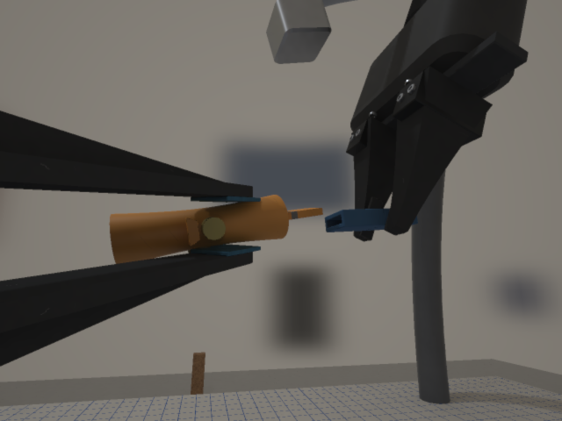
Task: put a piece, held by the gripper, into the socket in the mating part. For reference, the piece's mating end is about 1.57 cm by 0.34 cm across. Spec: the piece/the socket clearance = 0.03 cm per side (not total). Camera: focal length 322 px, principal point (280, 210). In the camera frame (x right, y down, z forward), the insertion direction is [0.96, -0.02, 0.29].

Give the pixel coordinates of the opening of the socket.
(333, 221)
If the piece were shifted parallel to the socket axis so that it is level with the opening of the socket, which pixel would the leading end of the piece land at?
(329, 210)
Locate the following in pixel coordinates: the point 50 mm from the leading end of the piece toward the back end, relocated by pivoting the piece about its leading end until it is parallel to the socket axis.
(211, 213)
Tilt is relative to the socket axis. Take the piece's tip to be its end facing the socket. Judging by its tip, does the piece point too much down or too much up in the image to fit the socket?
up
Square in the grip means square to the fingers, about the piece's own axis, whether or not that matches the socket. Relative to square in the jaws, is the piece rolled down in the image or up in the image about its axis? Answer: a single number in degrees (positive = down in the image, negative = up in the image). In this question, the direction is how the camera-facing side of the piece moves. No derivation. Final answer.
0
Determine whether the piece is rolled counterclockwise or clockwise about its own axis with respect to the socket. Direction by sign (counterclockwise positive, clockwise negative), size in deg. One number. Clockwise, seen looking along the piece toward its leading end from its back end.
-11
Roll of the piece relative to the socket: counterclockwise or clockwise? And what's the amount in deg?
clockwise, 11°
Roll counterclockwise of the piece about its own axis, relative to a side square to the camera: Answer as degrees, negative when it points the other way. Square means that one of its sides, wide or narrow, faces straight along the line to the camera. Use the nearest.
-4
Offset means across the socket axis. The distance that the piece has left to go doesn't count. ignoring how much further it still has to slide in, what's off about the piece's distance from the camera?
it's too far
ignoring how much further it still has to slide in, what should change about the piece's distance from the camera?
make it closer
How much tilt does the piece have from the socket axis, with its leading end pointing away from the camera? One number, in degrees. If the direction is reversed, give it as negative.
5
